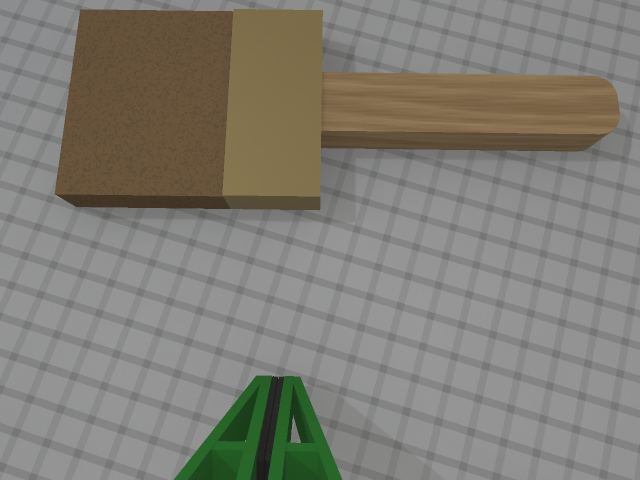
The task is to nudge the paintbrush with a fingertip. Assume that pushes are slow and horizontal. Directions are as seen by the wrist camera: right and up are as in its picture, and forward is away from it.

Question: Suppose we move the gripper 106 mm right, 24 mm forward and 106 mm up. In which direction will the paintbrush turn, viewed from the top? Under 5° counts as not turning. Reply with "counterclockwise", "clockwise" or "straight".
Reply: counterclockwise
